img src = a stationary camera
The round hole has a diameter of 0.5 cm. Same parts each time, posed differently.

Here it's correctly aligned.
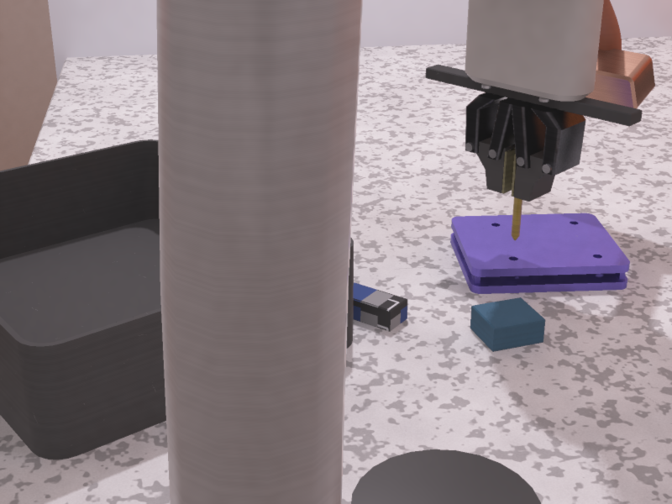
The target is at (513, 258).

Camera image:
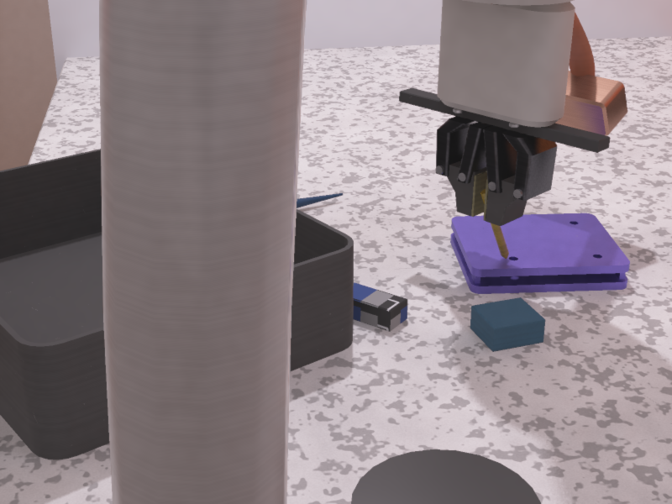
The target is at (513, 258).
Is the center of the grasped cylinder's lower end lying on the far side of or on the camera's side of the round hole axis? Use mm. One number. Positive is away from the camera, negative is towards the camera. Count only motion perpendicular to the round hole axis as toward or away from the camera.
-1.0
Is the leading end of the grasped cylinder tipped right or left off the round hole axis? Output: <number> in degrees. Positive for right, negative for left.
18.7
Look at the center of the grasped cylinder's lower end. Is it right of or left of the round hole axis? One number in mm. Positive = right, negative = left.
-3.8
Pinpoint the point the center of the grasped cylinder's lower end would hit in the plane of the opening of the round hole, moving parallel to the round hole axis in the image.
(506, 258)
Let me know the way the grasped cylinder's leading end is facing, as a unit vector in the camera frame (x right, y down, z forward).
[0.34, 0.81, 0.47]

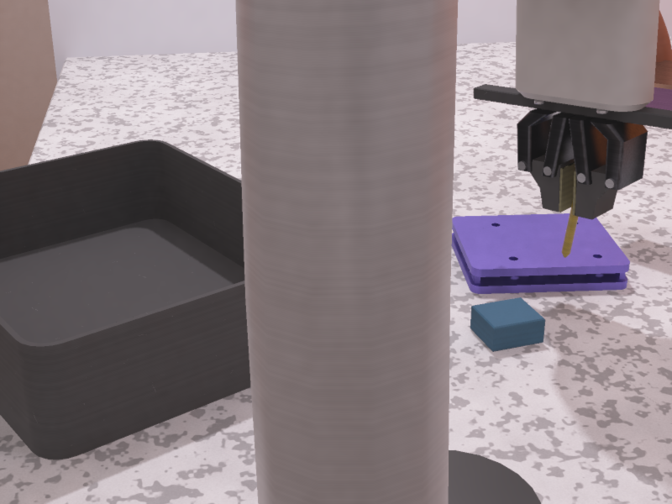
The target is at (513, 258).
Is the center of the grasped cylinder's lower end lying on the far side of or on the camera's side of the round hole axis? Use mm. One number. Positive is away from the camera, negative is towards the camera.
-15.3
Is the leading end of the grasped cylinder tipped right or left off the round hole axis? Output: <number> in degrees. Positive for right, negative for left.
-5.6
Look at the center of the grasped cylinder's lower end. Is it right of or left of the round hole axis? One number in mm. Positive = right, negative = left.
26.2
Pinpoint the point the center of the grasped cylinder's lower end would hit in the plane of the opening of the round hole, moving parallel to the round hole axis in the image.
(562, 275)
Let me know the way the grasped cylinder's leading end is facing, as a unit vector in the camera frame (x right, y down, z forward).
[-0.08, 0.87, 0.49]

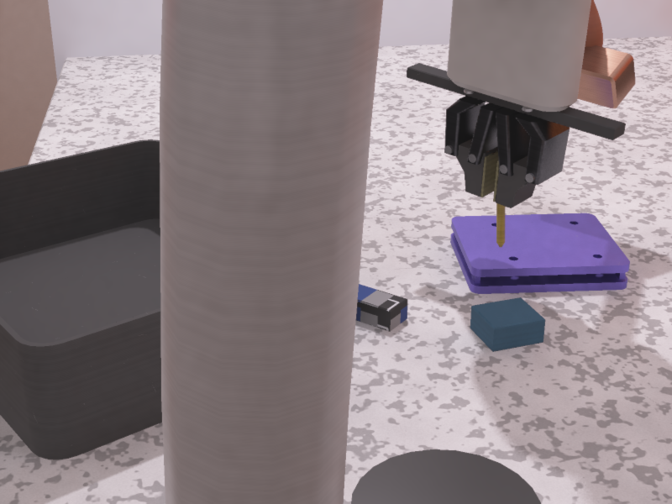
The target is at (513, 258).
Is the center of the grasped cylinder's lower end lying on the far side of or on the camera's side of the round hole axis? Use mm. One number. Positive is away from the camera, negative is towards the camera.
-8.4
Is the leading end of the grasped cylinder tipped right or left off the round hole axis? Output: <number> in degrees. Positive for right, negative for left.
3.6
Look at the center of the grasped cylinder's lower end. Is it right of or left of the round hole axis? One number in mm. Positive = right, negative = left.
-7.2
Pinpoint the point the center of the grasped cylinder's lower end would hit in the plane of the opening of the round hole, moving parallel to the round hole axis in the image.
(499, 264)
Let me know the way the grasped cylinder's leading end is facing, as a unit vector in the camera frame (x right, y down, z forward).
[0.04, 0.96, 0.29]

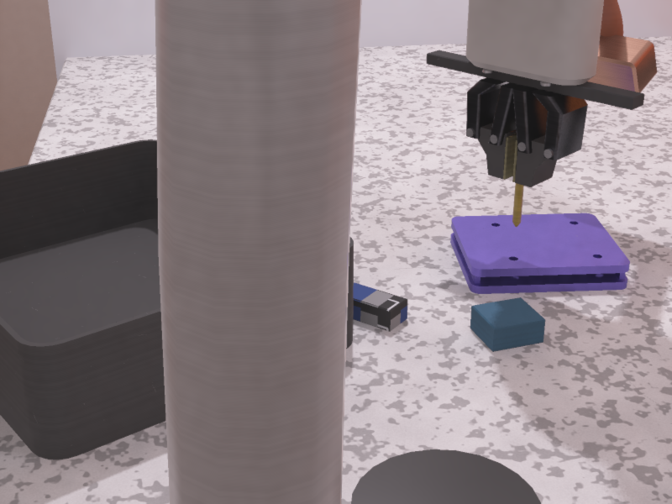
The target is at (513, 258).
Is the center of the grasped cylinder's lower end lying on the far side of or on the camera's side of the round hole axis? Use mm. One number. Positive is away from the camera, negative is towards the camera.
0.2
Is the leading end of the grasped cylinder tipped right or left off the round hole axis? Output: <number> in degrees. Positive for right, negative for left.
0.0
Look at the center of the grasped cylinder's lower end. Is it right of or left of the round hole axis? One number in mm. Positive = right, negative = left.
0.1
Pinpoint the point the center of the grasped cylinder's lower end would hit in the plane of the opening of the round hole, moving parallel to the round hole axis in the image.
(513, 258)
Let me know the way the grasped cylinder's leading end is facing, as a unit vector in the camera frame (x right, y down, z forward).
[0.00, 0.91, 0.42]

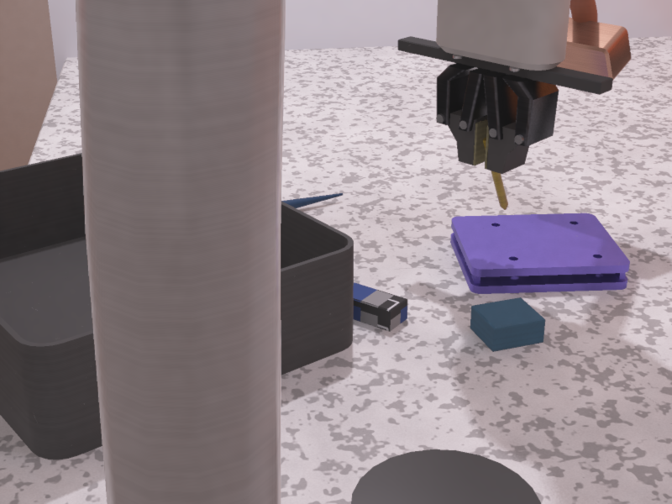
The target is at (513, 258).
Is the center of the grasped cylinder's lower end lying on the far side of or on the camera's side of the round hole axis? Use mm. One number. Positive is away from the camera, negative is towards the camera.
1.6
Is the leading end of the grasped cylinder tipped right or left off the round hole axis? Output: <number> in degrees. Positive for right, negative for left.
16.0
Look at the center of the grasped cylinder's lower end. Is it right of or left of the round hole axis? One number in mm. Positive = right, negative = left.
-6.3
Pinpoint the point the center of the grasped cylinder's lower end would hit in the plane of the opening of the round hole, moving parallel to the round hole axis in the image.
(501, 256)
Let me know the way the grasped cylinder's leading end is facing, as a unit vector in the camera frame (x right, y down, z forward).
[0.30, 0.82, 0.49]

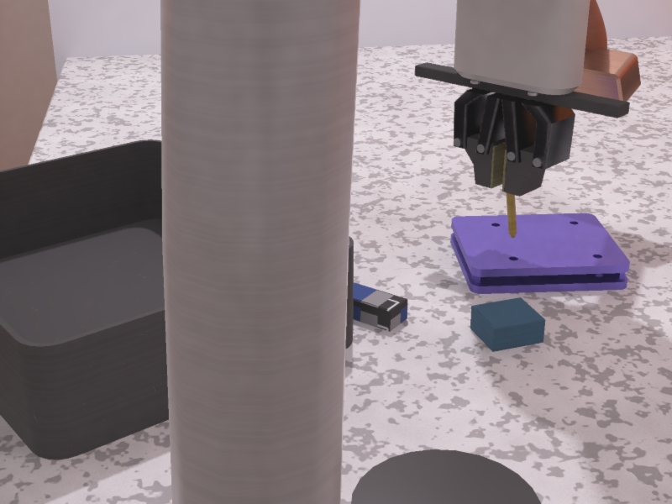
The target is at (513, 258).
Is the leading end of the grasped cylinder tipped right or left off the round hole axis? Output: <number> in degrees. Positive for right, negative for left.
7.6
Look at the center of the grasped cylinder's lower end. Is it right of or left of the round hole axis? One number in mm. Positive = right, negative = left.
-1.1
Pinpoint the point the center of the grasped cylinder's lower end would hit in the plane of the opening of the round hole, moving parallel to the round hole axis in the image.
(511, 258)
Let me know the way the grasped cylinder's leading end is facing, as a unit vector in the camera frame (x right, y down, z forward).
[0.11, 0.95, 0.29]

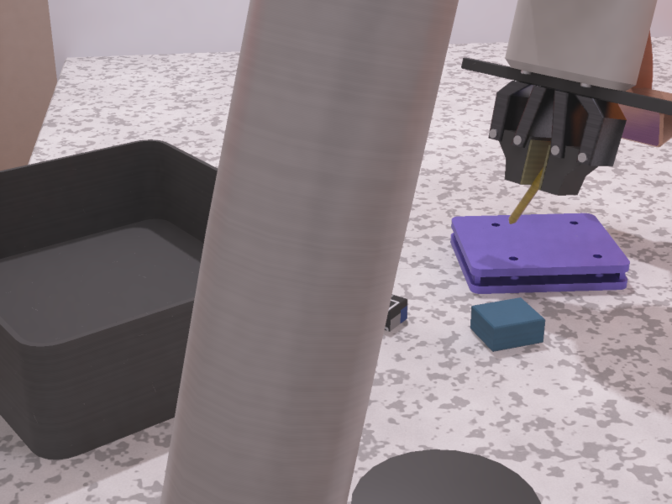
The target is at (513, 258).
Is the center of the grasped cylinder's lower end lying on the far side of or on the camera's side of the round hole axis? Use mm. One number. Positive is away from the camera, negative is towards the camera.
-4.4
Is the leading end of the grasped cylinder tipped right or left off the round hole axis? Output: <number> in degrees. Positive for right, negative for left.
-23.6
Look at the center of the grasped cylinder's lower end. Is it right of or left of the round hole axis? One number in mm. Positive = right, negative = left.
-3.2
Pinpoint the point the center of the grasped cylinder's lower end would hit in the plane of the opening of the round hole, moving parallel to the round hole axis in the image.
(507, 261)
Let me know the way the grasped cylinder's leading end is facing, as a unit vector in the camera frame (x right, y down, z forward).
[-0.34, 0.65, 0.68]
